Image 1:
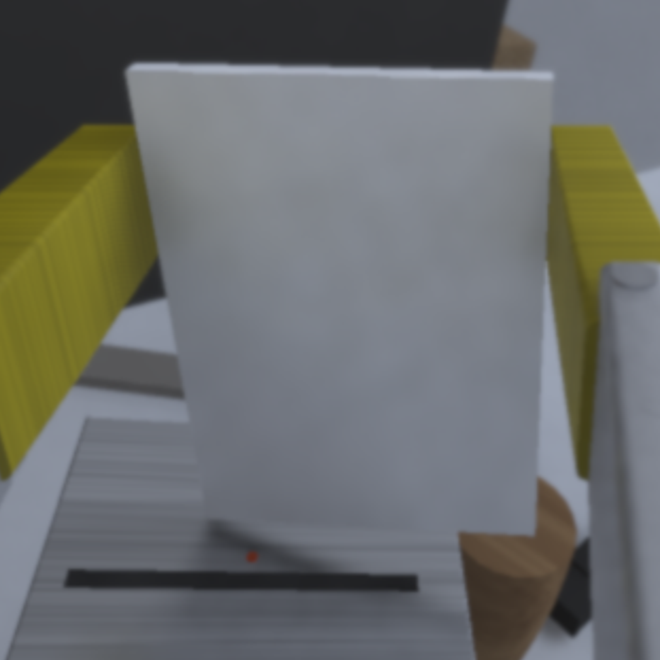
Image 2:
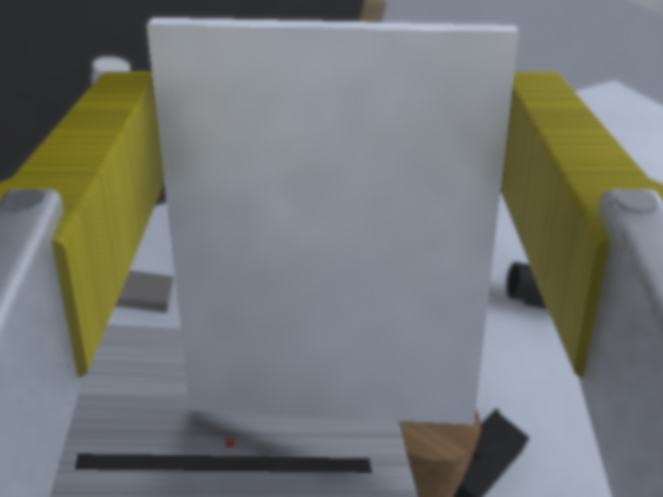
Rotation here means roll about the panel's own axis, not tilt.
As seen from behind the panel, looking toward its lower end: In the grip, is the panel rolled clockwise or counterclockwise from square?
Clockwise

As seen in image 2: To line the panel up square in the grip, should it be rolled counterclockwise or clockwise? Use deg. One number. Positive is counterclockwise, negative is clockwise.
4

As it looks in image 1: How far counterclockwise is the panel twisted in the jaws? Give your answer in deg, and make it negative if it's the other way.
-4
